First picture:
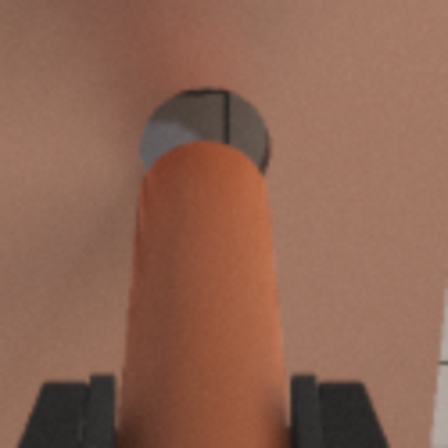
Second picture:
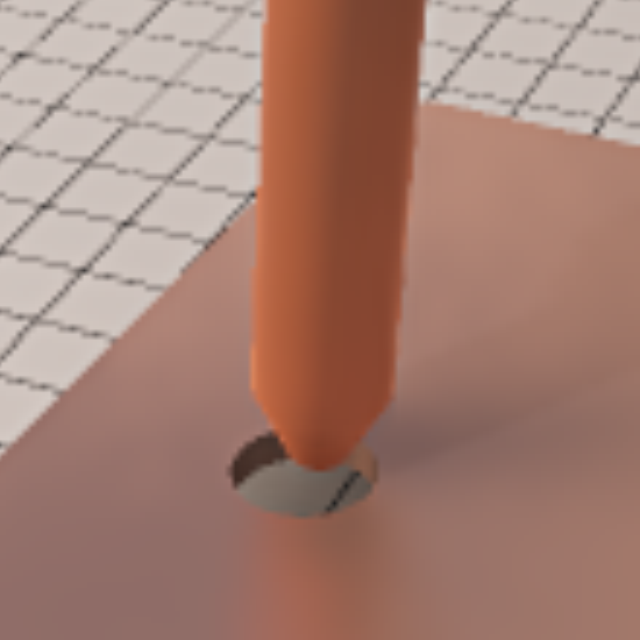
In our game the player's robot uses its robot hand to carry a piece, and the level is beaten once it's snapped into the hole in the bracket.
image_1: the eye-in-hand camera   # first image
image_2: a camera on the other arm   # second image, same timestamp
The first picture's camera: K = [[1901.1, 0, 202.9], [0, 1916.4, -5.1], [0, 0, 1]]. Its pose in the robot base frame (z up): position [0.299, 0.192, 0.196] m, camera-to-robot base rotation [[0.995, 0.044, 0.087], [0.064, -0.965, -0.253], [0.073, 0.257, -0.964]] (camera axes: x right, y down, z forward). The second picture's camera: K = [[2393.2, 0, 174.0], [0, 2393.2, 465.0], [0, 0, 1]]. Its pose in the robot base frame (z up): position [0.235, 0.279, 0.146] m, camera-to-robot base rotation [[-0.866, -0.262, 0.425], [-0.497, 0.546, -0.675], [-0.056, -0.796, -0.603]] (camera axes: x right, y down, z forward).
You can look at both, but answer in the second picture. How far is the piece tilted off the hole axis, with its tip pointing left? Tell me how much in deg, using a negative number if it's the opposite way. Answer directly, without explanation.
4
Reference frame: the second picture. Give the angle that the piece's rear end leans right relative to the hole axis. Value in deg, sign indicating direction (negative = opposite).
4
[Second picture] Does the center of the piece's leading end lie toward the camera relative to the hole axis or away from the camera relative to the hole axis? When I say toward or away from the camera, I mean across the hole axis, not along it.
Away
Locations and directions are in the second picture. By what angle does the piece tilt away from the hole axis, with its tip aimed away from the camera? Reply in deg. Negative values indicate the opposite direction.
2
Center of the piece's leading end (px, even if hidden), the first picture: (203, 175)
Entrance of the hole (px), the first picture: (205, 150)
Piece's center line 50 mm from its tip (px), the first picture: (203, 406)
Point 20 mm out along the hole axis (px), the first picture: (221, 225)
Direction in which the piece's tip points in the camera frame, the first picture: [0.00, -0.26, 0.97]
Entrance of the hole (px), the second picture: (304, 470)
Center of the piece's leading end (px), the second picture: (318, 452)
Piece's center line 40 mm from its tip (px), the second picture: (341, 61)
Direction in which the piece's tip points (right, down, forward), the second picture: [-0.01, 0.78, 0.63]
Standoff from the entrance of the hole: 0.0003 m
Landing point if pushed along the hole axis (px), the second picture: (318, 455)
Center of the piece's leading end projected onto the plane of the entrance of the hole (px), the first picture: (203, 174)
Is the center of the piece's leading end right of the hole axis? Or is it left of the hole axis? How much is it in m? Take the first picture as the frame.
Left, 0.0007 m
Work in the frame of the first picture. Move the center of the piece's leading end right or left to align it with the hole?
Right
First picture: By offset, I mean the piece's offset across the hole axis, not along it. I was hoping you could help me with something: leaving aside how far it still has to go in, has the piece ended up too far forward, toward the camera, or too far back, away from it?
back
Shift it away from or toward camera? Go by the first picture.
Toward
